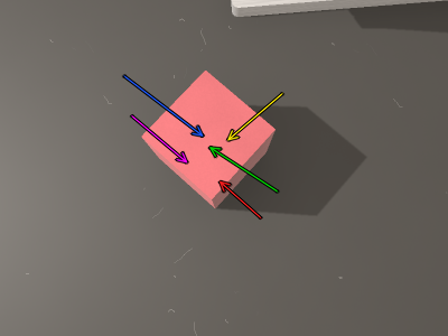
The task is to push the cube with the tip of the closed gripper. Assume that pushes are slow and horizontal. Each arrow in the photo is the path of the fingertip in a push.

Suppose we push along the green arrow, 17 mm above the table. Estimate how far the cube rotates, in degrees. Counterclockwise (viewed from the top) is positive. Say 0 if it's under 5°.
0
